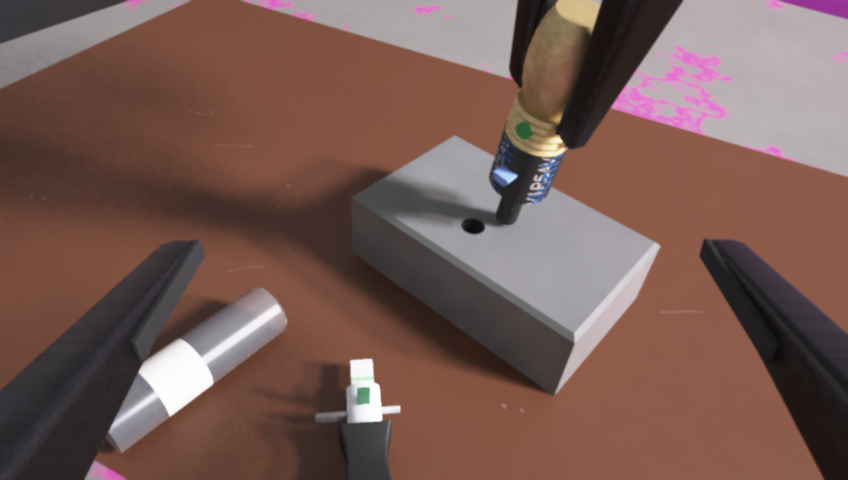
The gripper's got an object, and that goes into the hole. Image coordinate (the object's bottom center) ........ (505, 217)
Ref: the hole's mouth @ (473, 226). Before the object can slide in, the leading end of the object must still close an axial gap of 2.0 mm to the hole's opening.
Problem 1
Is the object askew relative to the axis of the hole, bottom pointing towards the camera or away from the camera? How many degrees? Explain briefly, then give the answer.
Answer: If it were straight, the object would be seen about 50° from end-on
It's seen about 45° from end-on
Its upper end leans 50 - 45 = 5° towards the camera, so its bottom points away from the camera
=> 5 degrees away

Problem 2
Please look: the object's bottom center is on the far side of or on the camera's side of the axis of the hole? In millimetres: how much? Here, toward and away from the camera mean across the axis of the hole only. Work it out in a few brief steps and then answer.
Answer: Bottom at (505, 217), hole at (473, 226)
Gap along the axis ≈ 2.0 mm
Pushed straight in, it lands at (504, 222)
Its miss has a component of 10.0 px away from the camera
Scale that way ≈ 2.05 px/mm
Offset = 10.0 / 2.05 = 4.9 mm
=> 4.9 mm to the far side

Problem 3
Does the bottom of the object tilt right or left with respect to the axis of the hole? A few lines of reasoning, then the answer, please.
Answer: Bottom at (505, 217)
50 mm back along its center line: (554, 87)
If it were straight, that would be at (536, 72)
The difference has a component of 19.6 px right
At about 3.92 px/mm, that's 19.6 / 3.92 = 5.0 mm
Its upper end leans asin(5.0 / 50) = 6° that way, so its bottom points left
=> left

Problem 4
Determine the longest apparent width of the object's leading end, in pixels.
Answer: 22

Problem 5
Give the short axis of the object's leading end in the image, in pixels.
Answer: 16

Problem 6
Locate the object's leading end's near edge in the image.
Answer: (504, 225)

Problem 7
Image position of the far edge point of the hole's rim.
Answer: (474, 218)

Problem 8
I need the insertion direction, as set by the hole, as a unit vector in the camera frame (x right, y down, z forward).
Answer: [-0.08, 0.72, 0.68]

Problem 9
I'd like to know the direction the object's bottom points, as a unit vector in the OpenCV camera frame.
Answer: [-0.15, 0.63, 0.76]
